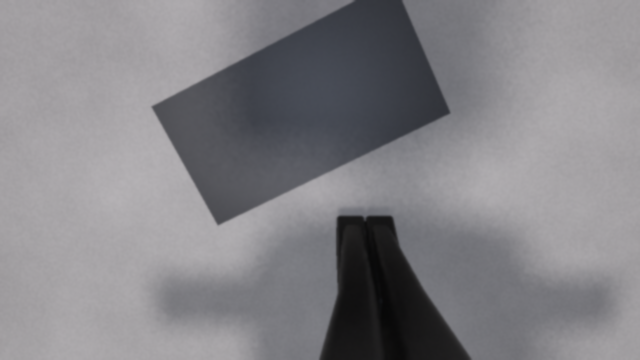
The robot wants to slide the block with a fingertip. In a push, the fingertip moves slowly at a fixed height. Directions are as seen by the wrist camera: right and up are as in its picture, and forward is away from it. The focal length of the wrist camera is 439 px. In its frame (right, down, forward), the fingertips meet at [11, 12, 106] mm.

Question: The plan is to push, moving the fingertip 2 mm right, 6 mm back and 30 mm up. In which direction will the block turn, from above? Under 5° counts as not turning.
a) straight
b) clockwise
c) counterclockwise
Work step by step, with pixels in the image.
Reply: The push goes from [363, 231] to [375, 104].
In the image, it goes mostly up.
The center of mass is at [302, 108].
The push's line passes right of the center of mass.
Pushing up, right of the center of mass, turns it counterclockwise.
Answer: c
